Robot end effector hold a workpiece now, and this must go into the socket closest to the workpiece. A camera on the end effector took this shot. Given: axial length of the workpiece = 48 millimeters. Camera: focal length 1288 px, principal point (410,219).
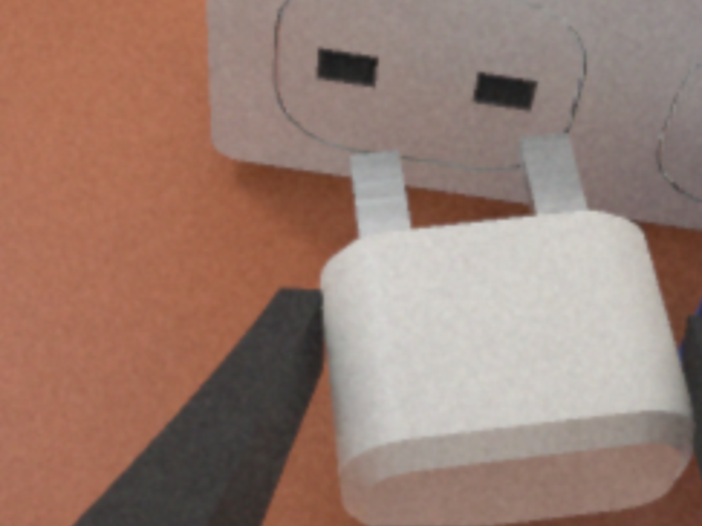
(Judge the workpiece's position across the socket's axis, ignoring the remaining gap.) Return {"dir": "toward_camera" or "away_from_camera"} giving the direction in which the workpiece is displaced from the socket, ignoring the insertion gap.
{"dir": "toward_camera"}

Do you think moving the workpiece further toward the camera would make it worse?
Yes

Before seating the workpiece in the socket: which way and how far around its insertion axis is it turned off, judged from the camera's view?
counterclockwise 7°

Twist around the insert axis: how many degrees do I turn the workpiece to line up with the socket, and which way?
7°, clockwise

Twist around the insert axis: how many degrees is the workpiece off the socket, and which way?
7°, counterclockwise

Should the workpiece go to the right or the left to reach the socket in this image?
The left

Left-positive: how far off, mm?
-5.6 mm

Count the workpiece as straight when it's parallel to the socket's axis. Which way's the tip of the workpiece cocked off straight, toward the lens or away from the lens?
Toward

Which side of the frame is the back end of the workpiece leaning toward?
Right

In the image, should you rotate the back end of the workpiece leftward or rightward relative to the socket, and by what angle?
Leftward, 14°

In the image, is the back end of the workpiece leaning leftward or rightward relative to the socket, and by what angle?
Rightward, 14°
